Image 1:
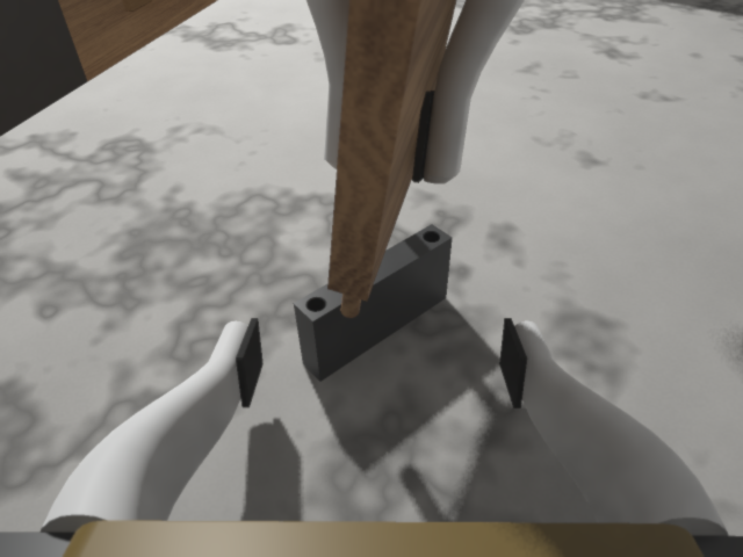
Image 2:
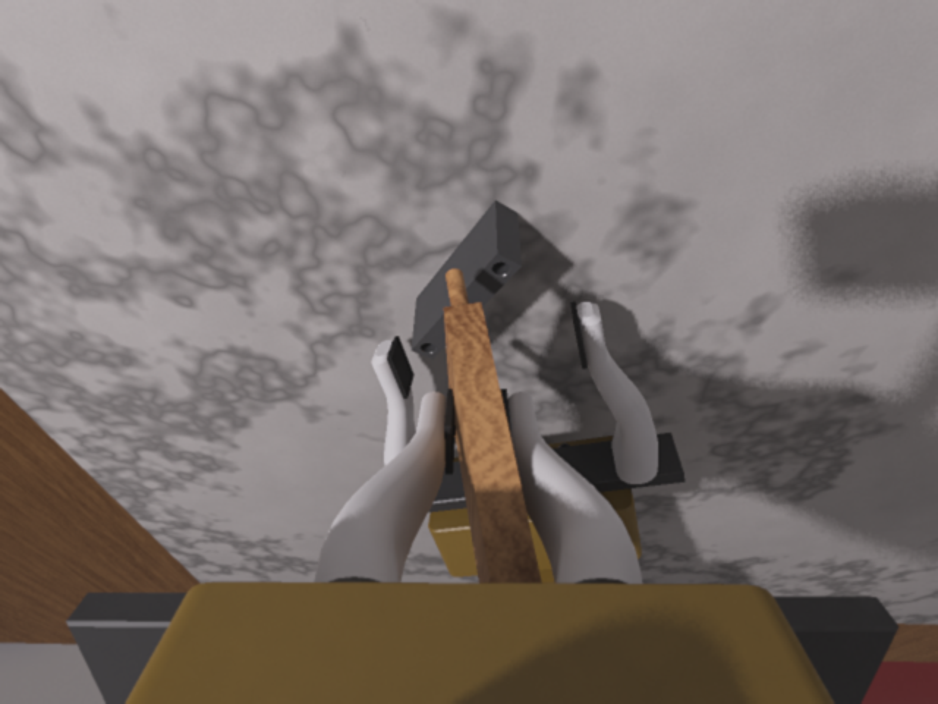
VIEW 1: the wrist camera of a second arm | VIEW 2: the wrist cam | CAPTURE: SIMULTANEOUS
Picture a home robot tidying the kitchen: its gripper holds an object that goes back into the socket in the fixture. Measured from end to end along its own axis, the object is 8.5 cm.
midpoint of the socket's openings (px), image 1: (377,268)
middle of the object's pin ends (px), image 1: (373,250)
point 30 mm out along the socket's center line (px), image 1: (376,175)
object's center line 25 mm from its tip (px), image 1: (384,185)
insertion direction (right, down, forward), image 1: [0.02, 0.73, 0.68]
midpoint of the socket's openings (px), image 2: (461,312)
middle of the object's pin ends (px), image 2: (455,317)
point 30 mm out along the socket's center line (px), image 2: (459,391)
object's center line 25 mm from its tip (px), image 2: (468,390)
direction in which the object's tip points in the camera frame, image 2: [-0.16, -0.84, 0.52]
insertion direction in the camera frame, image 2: [0.01, -0.77, 0.64]
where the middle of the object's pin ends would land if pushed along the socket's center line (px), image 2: (455,307)
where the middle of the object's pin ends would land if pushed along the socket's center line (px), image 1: (373,262)

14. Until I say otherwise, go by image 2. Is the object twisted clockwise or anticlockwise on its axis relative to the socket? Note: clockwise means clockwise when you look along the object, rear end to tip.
anticlockwise

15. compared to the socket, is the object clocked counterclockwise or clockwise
counterclockwise

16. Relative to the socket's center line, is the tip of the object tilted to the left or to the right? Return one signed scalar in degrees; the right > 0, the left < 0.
-10.0

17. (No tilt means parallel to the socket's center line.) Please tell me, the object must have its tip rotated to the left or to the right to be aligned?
To the right.

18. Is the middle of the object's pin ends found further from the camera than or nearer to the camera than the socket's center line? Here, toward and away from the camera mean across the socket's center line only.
nearer

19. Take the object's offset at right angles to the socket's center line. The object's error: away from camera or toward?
Toward the camera.

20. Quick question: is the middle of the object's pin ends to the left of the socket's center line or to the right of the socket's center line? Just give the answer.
left

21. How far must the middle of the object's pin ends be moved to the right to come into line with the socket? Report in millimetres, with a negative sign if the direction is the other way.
2

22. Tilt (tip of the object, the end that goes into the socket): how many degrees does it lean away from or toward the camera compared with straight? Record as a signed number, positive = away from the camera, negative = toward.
-7.9°

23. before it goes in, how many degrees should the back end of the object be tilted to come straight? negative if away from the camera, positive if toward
+7.9°

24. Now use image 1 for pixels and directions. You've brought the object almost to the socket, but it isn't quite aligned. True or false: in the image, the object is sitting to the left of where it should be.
True

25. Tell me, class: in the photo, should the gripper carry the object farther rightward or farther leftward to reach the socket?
It should carry it farther rightward.
